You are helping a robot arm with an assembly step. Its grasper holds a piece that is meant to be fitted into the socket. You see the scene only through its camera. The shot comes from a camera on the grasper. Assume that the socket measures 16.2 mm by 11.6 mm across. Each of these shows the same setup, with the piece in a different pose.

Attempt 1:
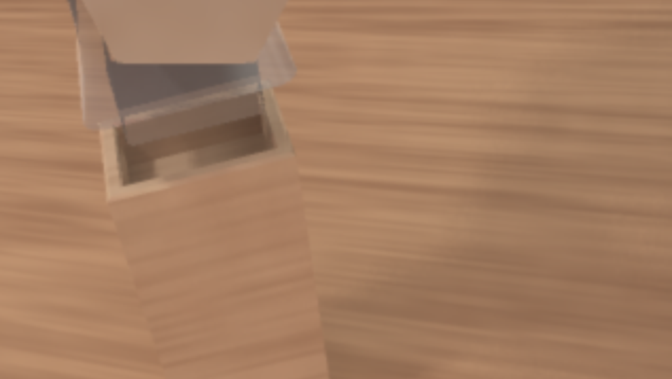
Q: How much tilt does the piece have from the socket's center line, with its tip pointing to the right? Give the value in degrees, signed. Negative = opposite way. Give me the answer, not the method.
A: 0
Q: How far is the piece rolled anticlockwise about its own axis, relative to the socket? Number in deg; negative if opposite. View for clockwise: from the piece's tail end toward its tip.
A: 0
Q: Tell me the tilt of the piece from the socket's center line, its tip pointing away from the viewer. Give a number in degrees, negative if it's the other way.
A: 0
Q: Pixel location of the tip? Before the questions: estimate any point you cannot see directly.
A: (191, 106)
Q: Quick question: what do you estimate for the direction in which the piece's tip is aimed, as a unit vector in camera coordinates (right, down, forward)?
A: [0.20, 0.65, 0.73]

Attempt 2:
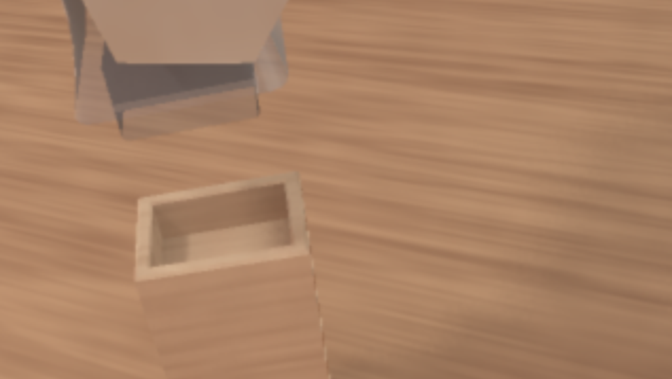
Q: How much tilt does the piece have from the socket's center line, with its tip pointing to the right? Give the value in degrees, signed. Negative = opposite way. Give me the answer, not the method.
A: 0
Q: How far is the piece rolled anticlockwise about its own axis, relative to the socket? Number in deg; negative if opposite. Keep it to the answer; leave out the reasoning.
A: 0
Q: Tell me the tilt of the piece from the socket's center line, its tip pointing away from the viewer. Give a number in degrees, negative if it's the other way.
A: 0
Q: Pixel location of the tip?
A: (191, 104)
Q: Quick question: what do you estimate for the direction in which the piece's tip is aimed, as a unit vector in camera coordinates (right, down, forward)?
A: [0.20, 0.65, 0.73]

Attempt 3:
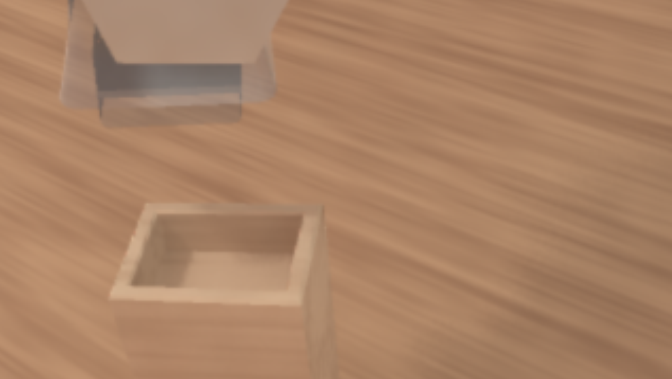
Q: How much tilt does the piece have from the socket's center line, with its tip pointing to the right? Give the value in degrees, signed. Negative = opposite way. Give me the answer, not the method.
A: -7
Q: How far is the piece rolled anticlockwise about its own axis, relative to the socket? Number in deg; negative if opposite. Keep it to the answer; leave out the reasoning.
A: +14
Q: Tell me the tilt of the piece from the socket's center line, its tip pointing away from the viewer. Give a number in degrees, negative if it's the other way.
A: +3
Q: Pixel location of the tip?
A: (171, 99)
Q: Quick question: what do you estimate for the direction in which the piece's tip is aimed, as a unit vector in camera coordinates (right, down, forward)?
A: [0.04, 0.63, 0.77]
